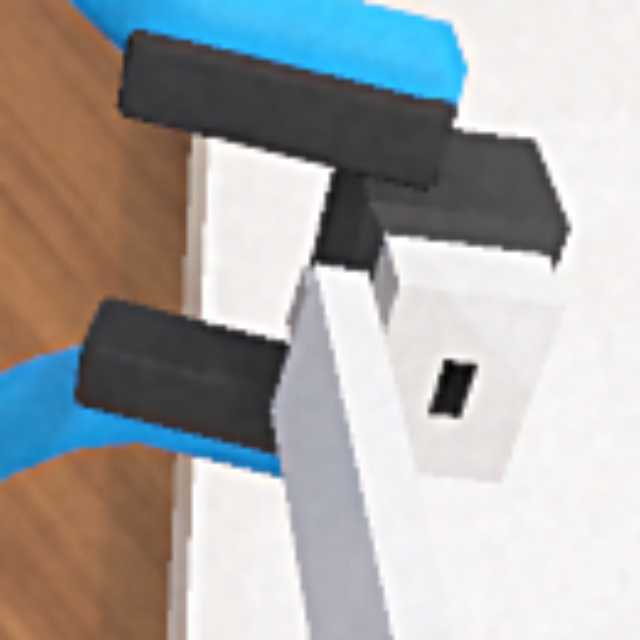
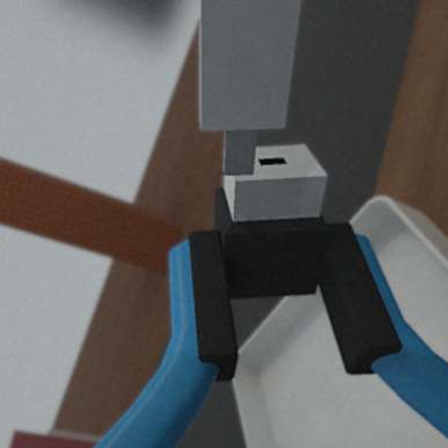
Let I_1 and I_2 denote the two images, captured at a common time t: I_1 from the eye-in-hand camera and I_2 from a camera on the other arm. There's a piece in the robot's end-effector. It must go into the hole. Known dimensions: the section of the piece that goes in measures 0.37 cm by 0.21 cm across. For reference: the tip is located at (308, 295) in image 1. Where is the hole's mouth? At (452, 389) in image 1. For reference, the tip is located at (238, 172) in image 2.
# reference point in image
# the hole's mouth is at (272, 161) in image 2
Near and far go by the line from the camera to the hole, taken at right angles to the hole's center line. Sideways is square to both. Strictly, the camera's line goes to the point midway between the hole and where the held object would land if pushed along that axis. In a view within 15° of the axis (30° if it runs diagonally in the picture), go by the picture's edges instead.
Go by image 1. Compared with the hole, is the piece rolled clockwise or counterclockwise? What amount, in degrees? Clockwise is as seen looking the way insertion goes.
Clockwise, 3 degrees

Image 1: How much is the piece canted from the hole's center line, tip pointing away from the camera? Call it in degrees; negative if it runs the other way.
0

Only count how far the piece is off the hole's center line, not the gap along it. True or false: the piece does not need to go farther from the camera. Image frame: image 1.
False
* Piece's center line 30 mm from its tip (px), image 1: (363, 569)
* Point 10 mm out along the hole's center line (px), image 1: (474, 467)
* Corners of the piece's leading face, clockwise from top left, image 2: (222, 168), (251, 168), (253, 175), (224, 176)
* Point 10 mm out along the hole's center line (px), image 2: (279, 96)
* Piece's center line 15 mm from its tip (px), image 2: (246, 40)
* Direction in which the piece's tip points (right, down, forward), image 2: [0.05, 0.79, 0.61]
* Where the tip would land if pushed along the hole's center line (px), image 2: (236, 205)
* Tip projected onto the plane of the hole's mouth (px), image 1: (301, 258)
